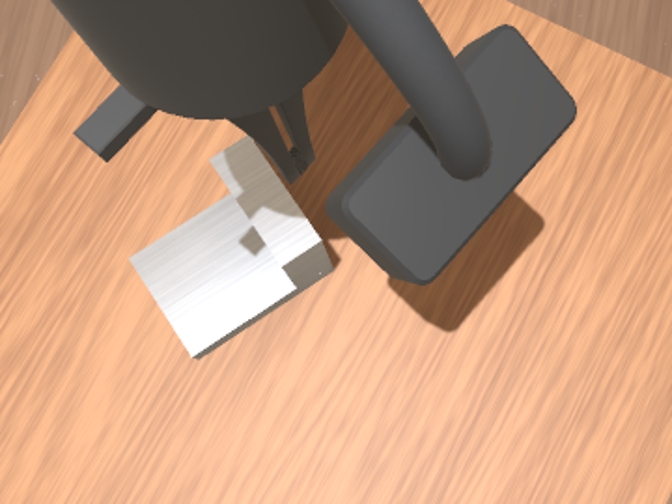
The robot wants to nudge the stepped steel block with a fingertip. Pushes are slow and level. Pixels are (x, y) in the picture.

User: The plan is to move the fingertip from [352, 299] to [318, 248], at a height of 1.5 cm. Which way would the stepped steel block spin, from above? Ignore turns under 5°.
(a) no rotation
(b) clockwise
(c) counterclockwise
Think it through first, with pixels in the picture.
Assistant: In the picture, it goes mostly up.
The center of mass is at [251, 241].
The push's line passes right of the center of mass.
Pushing up, right of the center of mass, turns it counterclockwise.
Answer: c
